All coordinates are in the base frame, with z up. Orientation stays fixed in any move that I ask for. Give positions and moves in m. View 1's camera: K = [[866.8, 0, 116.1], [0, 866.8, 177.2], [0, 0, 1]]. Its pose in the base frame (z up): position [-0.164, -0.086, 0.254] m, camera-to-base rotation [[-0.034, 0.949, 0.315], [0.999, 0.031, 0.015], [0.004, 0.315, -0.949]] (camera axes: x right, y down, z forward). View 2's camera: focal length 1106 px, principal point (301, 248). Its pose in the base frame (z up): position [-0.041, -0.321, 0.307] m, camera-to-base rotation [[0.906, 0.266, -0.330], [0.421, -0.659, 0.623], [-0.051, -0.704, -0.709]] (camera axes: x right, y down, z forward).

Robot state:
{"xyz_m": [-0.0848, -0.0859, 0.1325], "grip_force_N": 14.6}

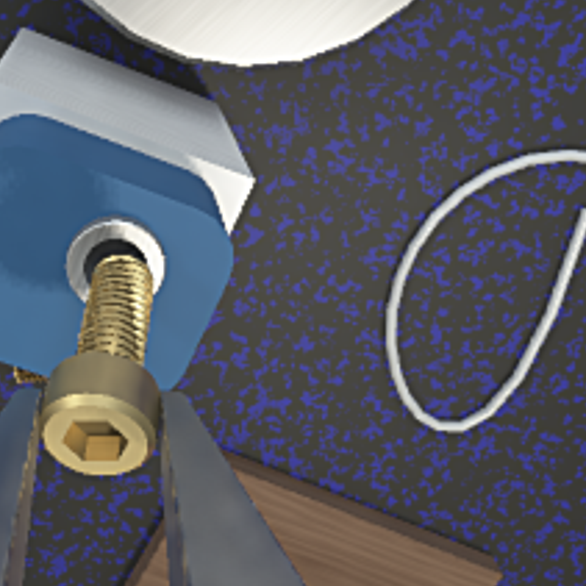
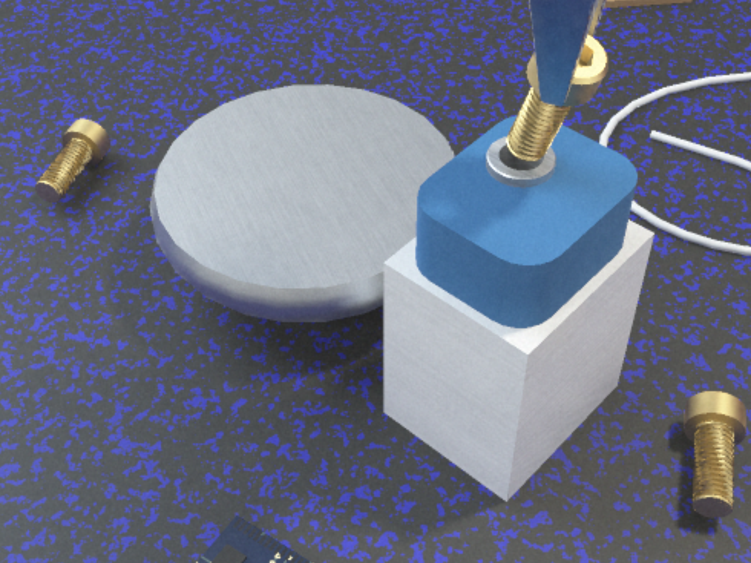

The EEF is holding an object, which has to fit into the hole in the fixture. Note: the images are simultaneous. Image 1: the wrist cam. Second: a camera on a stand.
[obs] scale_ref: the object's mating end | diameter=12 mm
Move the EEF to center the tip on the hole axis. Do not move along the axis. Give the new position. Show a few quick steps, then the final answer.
Now at [-0.0848, -0.0859, 0.1325]
Move by [-0.0006, -0.0015, 0.0000]
x: -0.0848 - 0.0006 = -0.0854
y: -0.0859 - 0.0015 = -0.0874
z: 0.1325 + 0.0000 = 0.1325
Final answer: [-0.0854, -0.0874, 0.1325]
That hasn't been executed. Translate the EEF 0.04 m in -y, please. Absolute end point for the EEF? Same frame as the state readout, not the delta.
[-0.0848, -0.1259, 0.1325]
